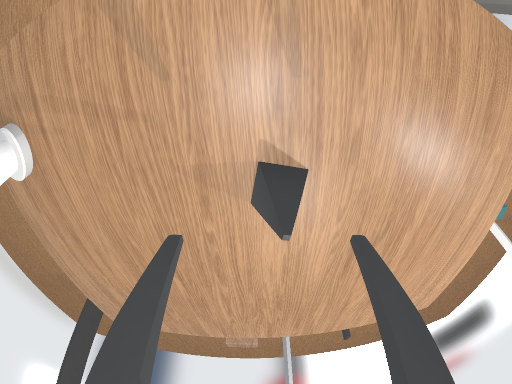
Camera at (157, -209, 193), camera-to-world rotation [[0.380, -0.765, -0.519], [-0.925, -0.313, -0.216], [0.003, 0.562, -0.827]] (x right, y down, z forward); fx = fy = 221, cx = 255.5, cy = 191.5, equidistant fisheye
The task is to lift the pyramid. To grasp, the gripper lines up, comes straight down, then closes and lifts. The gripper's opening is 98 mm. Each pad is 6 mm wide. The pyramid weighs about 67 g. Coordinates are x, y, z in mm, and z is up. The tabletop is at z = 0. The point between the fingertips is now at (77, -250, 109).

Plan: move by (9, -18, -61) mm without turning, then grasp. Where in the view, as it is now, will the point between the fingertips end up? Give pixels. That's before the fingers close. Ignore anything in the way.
(290, 180)

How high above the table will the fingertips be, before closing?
48 mm

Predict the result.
The fingers miss it, and close on air.

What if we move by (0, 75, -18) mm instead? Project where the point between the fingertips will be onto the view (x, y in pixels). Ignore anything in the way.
(149, 180)

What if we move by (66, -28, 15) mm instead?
(394, 176)

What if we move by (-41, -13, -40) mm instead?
(260, 239)

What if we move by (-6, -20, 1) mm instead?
(295, 255)
